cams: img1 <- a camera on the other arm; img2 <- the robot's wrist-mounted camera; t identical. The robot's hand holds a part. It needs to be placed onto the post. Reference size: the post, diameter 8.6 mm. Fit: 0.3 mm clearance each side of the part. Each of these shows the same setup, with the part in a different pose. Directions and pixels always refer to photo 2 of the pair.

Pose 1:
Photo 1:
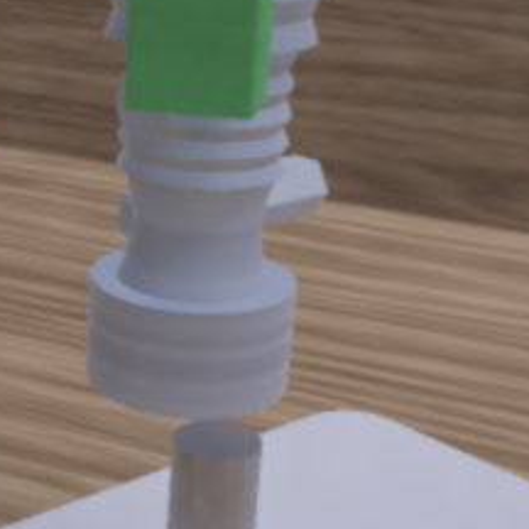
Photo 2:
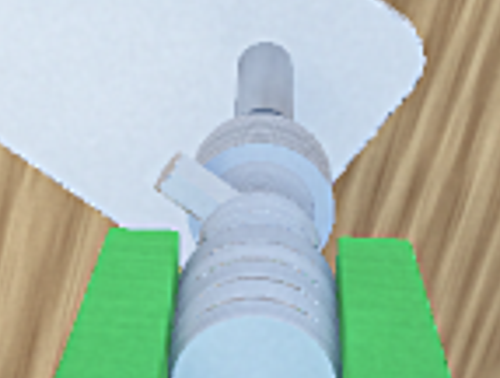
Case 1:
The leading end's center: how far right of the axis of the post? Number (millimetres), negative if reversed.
-0.2
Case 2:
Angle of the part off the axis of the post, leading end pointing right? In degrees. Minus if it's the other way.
0
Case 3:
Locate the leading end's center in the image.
[261, 177]
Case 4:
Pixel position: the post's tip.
[263, 136]
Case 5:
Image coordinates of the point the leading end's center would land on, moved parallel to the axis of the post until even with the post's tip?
[261, 159]
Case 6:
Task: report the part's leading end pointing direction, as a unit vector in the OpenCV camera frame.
[0.05, -0.27, 0.96]

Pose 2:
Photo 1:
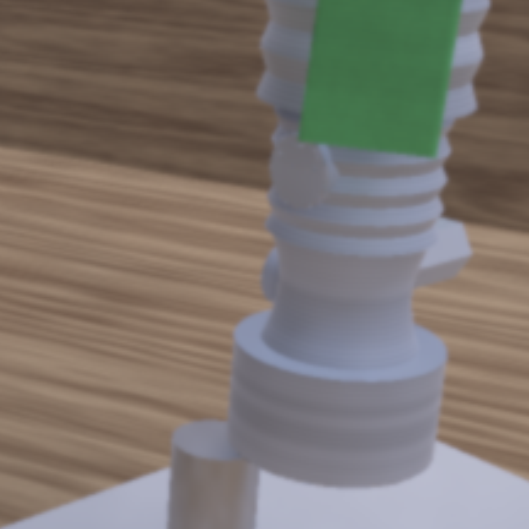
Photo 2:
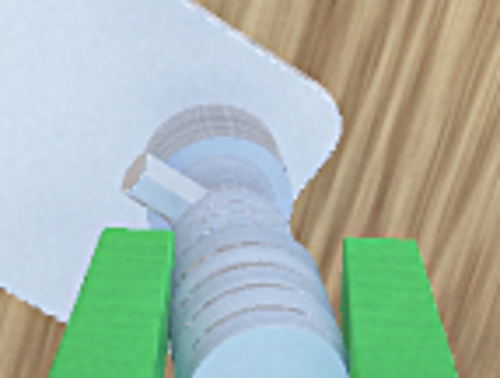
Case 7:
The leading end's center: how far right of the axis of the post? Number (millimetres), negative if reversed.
2.6
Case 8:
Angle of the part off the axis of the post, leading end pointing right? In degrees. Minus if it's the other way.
1
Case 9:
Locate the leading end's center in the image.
[210, 167]
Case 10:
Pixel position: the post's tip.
[209, 231]
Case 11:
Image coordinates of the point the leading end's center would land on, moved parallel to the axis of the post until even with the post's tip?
[209, 163]
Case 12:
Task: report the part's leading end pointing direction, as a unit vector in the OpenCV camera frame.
[-0.11, -0.32, 0.94]

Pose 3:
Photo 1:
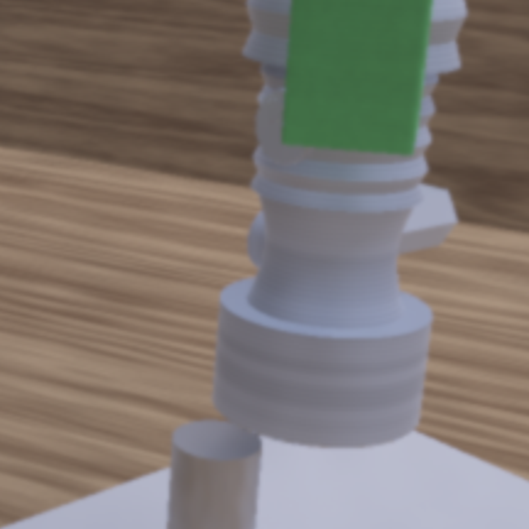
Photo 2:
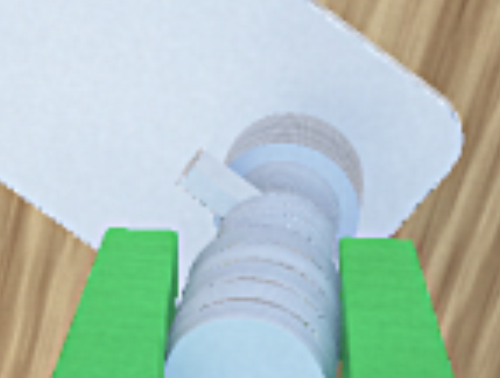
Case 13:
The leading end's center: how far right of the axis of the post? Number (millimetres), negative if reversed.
-1.1
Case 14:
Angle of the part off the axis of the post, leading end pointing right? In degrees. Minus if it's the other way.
3
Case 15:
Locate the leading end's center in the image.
[293, 177]
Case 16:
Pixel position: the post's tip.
[297, 222]
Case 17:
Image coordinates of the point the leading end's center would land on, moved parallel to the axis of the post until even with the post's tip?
[294, 164]
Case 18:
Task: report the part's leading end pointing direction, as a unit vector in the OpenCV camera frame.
[0.16, -0.28, 0.95]

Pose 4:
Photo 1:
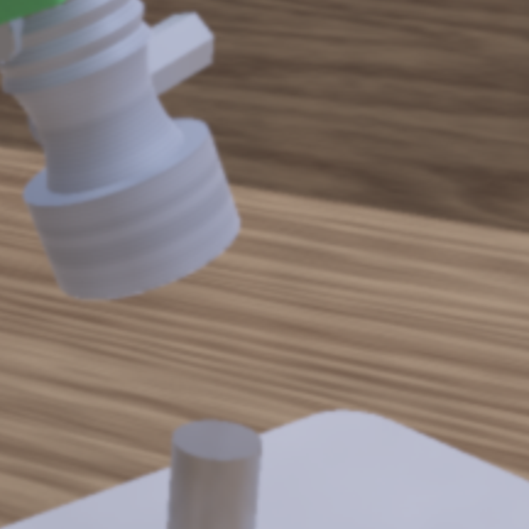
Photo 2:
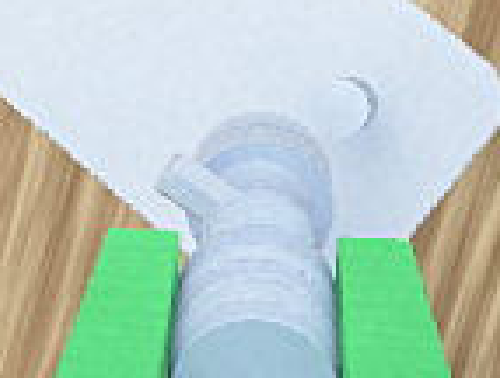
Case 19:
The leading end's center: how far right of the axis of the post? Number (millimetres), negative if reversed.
-9.4
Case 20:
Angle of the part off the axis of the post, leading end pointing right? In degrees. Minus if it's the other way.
-6
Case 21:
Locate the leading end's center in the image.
[260, 176]
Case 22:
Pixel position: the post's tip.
[338, 107]
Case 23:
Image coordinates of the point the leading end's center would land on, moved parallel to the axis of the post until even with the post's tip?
[273, 168]
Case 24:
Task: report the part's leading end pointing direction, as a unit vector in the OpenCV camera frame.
[0.05, -0.28, 0.96]
